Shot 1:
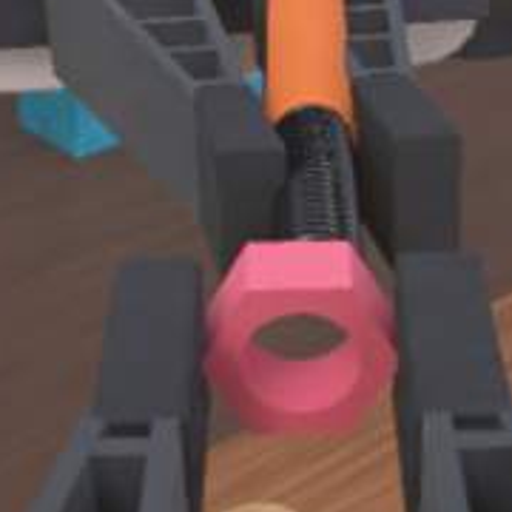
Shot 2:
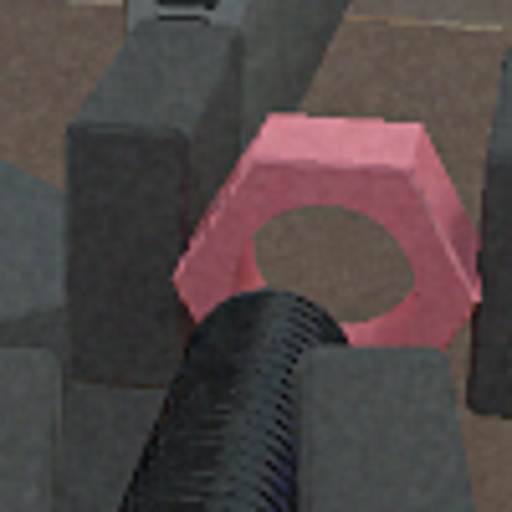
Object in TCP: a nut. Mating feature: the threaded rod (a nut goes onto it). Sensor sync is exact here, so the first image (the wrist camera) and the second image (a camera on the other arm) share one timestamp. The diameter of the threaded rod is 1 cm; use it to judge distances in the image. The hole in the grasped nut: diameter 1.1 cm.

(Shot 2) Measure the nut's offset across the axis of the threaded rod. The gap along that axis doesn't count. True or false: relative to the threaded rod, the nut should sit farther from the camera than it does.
True

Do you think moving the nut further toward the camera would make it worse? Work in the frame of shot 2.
Yes

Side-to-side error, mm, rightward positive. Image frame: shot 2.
1.6 mm

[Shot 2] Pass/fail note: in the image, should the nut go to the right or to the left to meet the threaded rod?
To the left

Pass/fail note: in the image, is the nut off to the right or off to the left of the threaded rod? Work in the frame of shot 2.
Off to the right
